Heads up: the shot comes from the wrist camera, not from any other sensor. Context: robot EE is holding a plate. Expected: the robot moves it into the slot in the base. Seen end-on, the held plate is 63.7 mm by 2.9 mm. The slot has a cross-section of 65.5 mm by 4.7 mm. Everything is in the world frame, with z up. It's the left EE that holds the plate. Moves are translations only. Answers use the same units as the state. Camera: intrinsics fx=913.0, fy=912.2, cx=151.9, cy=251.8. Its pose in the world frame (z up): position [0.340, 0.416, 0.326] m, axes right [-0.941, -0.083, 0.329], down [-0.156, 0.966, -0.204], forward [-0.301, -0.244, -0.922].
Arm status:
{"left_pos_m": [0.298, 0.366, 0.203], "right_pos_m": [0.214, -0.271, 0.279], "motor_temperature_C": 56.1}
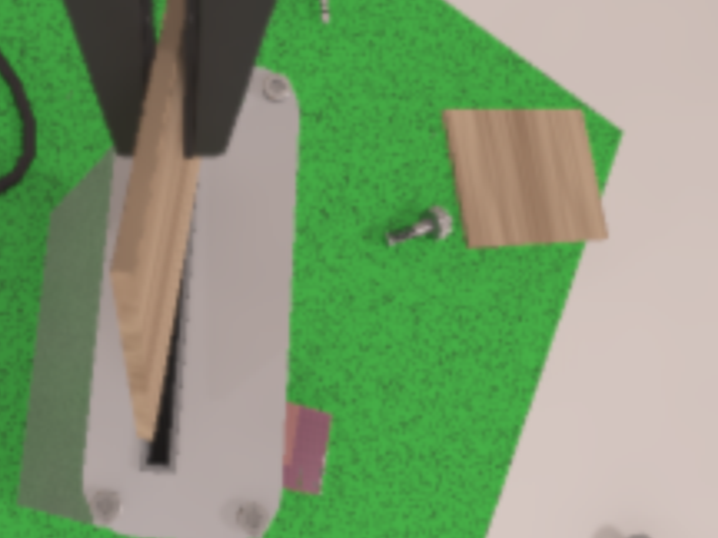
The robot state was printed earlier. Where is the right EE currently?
[0.214, -0.271, 0.279]

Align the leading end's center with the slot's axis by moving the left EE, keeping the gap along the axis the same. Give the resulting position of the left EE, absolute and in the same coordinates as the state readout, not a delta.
[0.298, 0.369, 0.203]

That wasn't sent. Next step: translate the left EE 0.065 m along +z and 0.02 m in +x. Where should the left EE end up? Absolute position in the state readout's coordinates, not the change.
[0.318, 0.366, 0.268]
